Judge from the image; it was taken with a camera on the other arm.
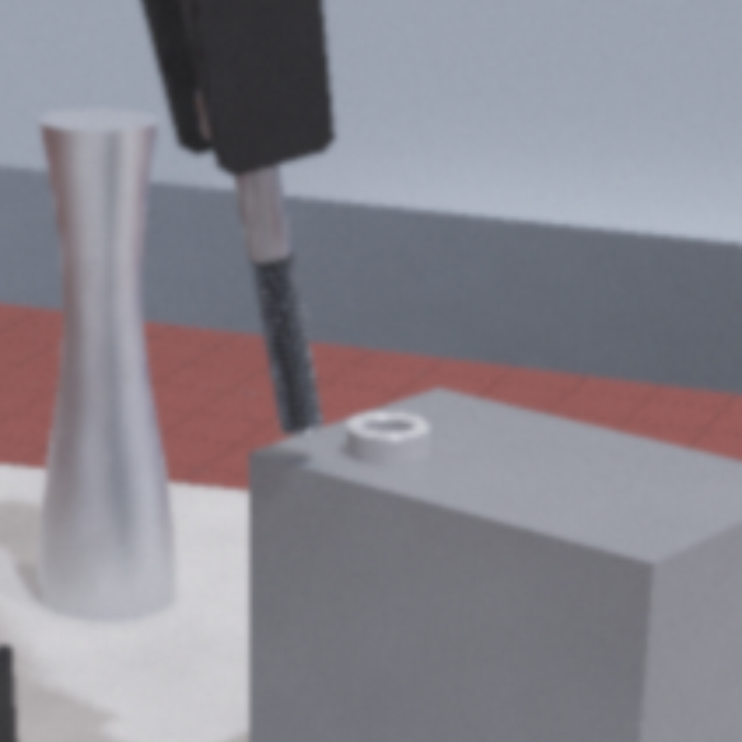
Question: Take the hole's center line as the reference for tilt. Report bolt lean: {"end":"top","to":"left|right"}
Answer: {"end":"top","to":"left"}

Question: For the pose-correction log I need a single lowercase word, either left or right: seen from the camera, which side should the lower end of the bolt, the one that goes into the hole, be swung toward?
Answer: left

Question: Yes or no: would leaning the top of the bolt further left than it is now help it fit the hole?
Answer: no

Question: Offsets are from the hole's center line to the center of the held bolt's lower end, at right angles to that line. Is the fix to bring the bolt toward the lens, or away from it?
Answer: Away from the lens, 4.9 mm.

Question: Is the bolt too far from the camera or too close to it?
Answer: Too close to the camera, by 4.9 mm.

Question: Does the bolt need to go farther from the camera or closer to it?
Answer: Farther from the camera, by 4.9 mm.

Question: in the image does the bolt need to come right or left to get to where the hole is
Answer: right

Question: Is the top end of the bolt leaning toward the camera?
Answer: Yes
